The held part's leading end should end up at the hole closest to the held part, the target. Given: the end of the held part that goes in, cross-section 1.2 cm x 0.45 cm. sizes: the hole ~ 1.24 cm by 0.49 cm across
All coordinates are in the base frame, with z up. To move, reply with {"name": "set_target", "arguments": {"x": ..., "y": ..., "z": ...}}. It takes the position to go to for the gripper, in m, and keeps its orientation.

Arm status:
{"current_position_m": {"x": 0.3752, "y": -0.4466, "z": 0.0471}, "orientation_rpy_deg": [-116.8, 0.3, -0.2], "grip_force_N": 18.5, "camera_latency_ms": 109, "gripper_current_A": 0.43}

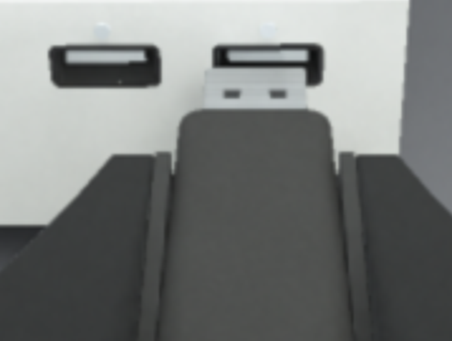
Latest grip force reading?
18.5 N
